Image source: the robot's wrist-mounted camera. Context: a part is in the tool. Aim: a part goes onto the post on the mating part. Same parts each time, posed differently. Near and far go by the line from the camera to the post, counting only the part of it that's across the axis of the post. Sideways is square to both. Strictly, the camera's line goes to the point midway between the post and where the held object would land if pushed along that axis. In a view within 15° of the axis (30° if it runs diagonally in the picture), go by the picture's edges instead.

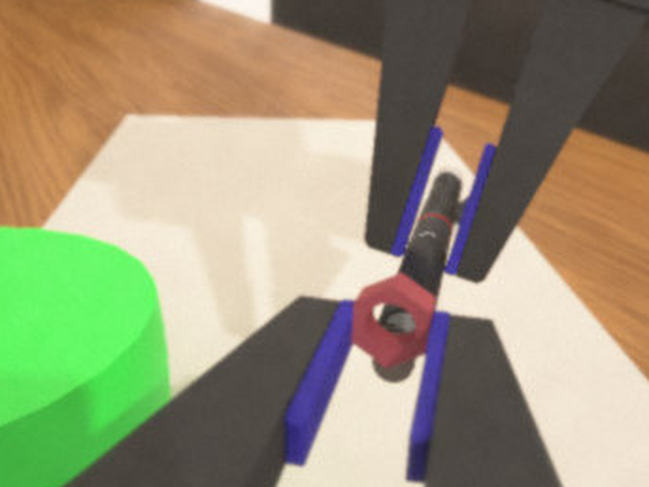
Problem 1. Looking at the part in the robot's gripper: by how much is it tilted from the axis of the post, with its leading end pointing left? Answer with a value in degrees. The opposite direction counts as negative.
-3
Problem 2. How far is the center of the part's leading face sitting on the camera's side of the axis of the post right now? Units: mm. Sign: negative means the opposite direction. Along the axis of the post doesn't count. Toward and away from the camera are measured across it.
8

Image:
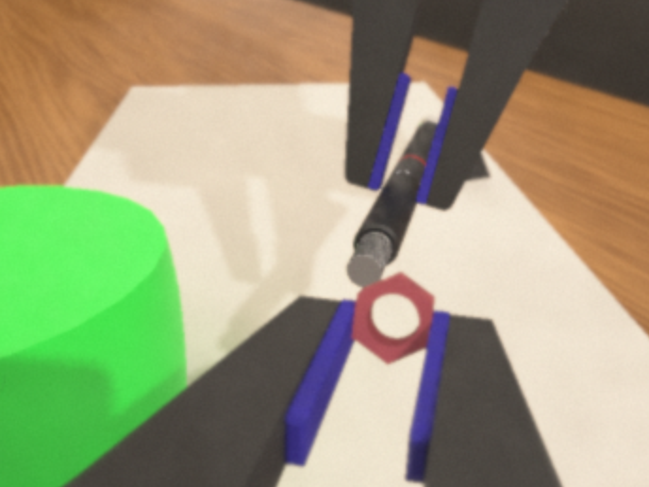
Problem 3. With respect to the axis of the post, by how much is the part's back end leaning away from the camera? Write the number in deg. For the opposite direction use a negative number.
-17
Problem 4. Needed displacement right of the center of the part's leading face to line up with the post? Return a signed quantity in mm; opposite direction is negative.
-7
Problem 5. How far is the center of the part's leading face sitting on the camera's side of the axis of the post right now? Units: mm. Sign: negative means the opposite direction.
6

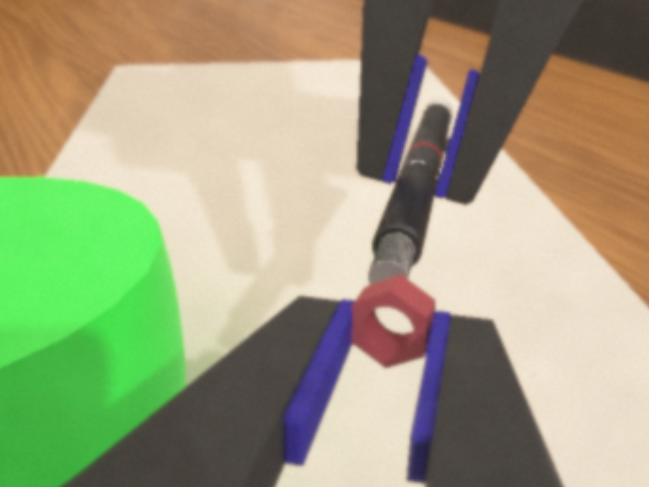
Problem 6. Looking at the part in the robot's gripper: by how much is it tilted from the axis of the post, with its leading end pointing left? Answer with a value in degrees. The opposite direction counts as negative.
-8
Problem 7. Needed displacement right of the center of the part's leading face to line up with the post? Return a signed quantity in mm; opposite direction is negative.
-3
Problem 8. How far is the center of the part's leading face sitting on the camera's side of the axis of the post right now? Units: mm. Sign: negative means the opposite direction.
1

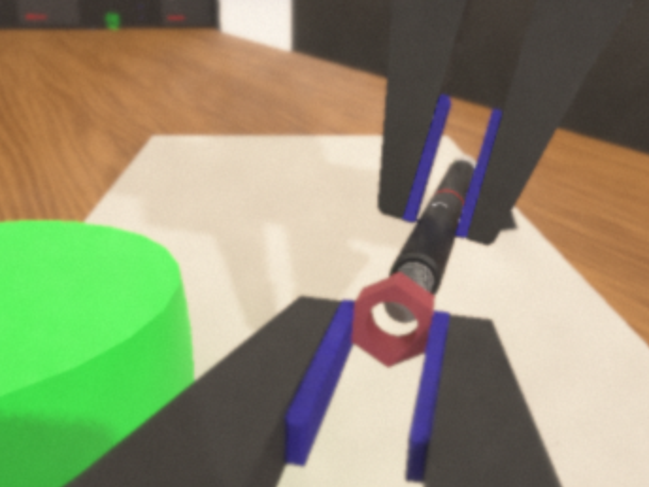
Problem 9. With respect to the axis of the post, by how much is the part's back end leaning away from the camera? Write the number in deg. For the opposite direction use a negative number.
-1
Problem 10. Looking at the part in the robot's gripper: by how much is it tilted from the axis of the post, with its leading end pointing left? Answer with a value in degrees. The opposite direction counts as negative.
2
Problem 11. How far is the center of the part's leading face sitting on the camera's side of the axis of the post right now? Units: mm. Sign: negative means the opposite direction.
1

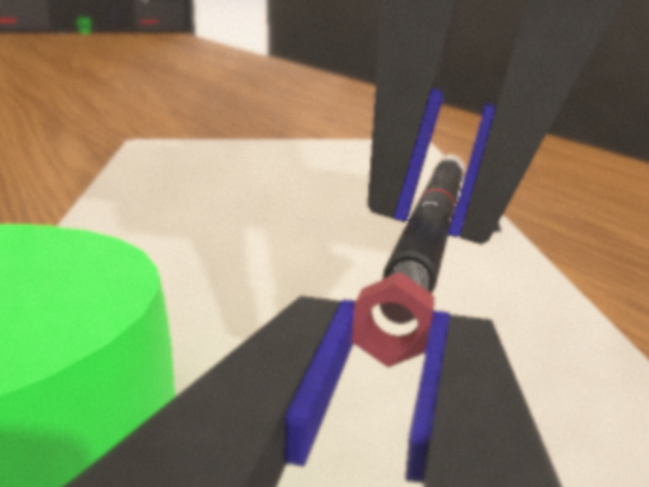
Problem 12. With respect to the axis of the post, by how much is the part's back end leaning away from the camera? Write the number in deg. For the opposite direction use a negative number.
0
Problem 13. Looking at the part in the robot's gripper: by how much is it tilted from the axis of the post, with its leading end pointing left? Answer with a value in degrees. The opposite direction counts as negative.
0
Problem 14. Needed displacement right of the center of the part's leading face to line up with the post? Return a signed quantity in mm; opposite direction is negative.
0
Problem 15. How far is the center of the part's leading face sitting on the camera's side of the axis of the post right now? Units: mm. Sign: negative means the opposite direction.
0

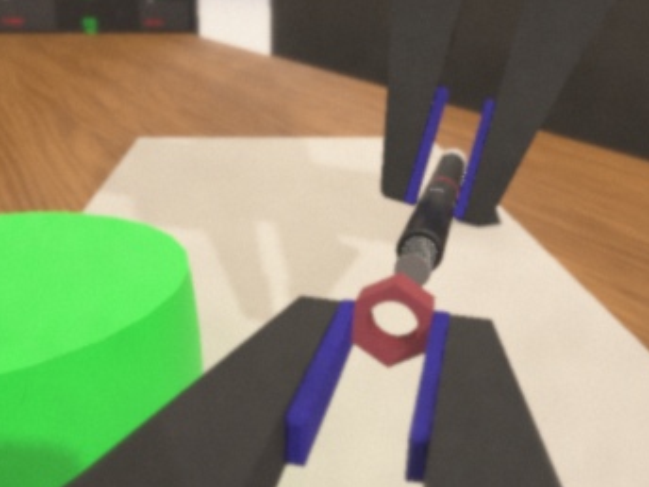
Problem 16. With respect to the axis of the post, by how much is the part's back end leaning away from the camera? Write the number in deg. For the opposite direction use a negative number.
0
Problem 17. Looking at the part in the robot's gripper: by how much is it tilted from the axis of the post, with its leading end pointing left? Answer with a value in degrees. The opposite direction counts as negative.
0
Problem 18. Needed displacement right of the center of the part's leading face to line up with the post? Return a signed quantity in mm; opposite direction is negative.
0
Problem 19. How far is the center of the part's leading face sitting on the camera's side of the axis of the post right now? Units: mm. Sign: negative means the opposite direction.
0

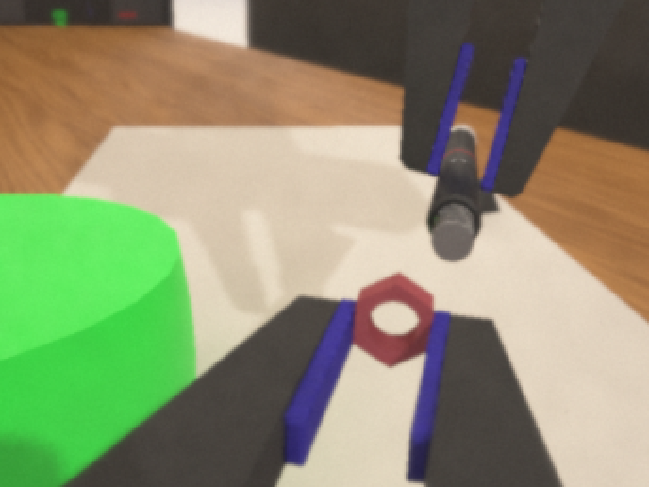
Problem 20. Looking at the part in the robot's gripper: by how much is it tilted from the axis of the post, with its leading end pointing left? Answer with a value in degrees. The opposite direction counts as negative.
3
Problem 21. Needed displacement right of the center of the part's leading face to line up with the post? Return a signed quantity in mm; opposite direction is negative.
6
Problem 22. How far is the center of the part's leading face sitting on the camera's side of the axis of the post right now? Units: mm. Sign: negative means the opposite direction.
-10

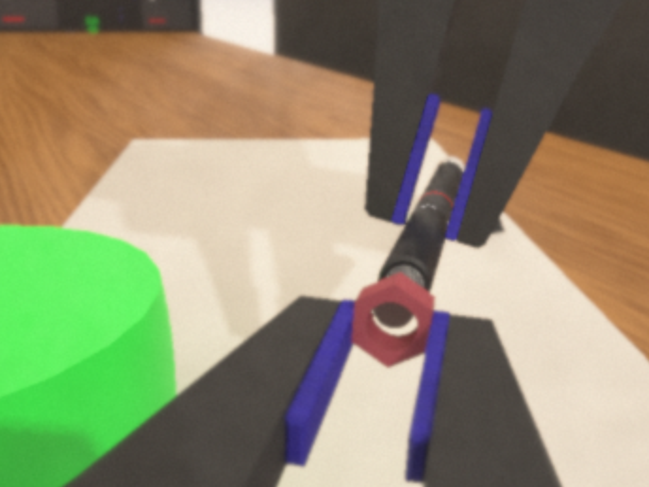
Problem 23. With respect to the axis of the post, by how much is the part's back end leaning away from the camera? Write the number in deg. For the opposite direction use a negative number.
0
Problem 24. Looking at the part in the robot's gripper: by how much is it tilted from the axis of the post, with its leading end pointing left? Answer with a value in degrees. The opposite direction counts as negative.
0
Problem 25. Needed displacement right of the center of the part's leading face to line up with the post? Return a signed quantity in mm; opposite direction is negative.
-1
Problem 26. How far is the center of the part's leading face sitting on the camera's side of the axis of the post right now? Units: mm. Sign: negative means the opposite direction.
1
